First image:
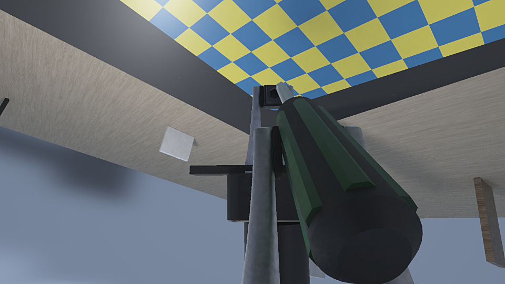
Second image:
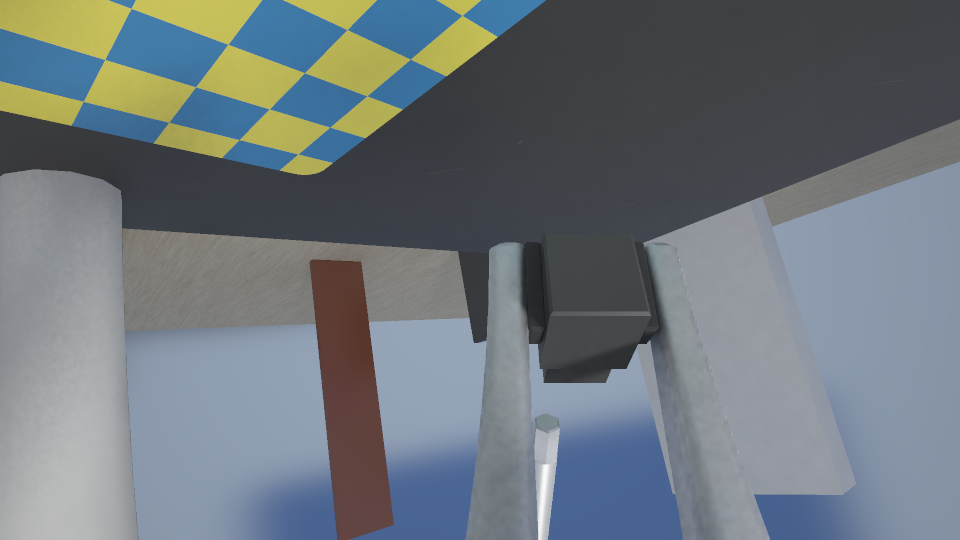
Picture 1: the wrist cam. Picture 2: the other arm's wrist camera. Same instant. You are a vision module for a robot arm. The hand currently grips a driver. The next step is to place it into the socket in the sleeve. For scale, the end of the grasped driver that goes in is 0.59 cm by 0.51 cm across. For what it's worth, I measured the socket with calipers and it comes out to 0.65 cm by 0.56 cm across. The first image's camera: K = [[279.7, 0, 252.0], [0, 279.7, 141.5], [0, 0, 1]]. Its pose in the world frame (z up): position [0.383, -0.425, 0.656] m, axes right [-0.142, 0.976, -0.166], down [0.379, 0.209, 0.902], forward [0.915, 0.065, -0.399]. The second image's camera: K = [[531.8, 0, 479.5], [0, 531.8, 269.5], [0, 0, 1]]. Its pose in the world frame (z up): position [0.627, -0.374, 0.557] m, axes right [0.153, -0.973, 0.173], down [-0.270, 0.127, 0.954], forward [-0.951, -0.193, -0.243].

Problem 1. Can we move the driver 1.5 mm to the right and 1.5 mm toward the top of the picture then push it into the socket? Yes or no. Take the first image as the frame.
No. That move goes the wrong way. Tilt the driver's rear end 22° toward the top of the picture, pivoting on its tip. Move the driver 1.5 mm to the left and 1.5 mm toward the top of the picture. Then slide it straight in.
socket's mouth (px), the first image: (274, 93)
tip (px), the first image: (280, 86)
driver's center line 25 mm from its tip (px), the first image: (286, 96)
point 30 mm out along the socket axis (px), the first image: (278, 83)
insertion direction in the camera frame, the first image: [0.01, 0.01, 1.00]
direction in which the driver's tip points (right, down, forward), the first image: [0.00, -0.36, 0.93]
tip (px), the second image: (547, 422)
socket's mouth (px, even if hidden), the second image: (570, 353)
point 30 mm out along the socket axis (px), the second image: (552, 420)
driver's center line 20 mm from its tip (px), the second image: (541, 483)
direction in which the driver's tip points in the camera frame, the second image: [0.01, -0.86, -0.51]
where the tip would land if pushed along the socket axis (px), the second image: (563, 361)
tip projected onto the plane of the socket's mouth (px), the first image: (277, 95)
